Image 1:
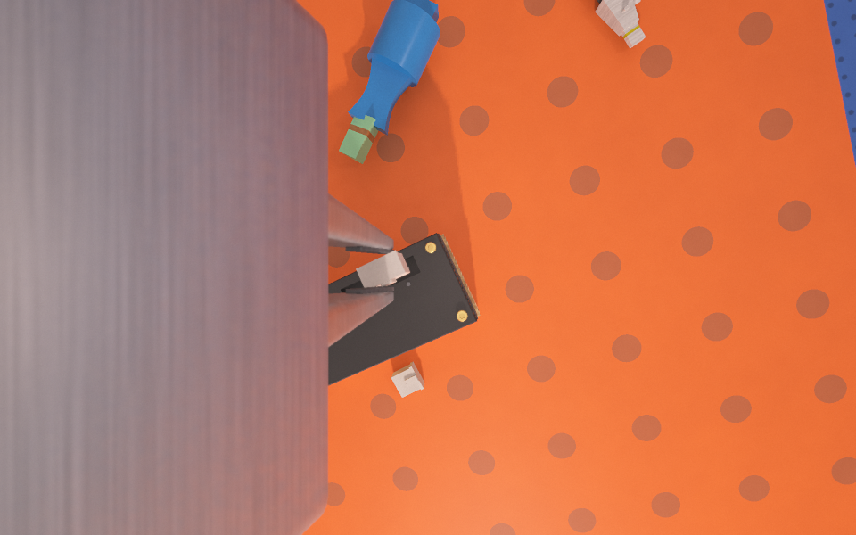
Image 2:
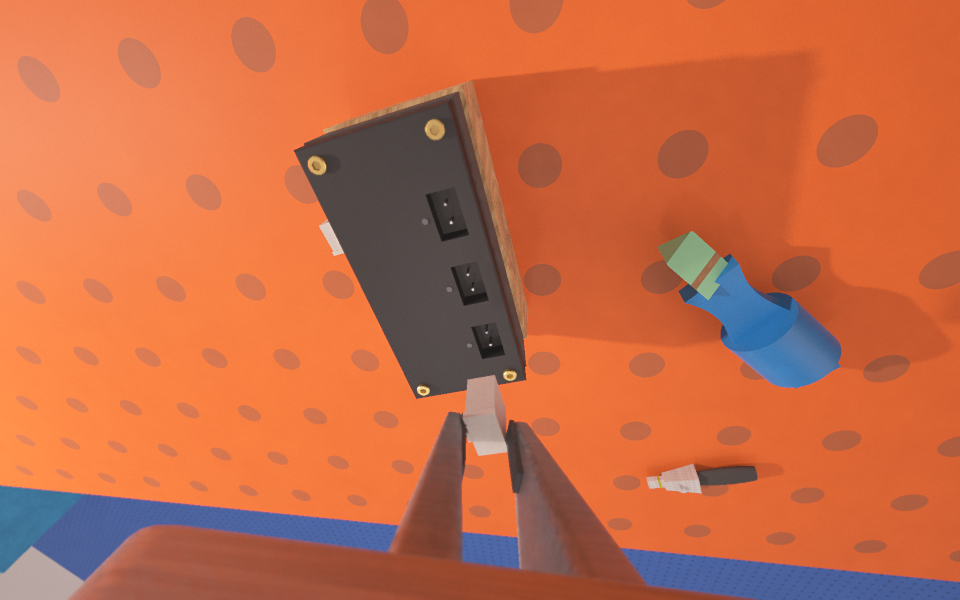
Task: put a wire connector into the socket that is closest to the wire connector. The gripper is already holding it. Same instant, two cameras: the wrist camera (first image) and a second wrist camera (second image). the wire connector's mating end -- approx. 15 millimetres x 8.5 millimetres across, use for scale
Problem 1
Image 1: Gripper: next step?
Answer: It's lined up and straight, so slide it straight in.
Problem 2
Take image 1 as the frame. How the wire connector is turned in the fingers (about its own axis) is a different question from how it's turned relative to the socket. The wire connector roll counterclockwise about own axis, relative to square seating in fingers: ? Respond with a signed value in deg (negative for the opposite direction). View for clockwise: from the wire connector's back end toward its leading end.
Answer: 25
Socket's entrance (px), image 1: (402, 270)
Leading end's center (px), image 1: (390, 270)
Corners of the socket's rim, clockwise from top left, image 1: (384, 268), (412, 255), (420, 272), (392, 285)
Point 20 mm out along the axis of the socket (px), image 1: (393, 270)
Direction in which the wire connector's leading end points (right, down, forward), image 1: [0.13, 0.00, 0.99]
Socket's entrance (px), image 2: (488, 341)
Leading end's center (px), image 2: (487, 394)
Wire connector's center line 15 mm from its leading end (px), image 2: (486, 433)
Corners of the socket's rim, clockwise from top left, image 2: (470, 327), (495, 322), (505, 354), (482, 359)
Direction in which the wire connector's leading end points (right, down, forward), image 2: [0.05, -0.53, 0.84]
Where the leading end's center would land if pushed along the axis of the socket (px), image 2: (488, 341)
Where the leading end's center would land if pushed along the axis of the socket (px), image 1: (402, 270)
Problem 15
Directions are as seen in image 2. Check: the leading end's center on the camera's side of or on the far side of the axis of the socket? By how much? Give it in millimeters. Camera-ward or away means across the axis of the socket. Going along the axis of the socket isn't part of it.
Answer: 0.0 mm
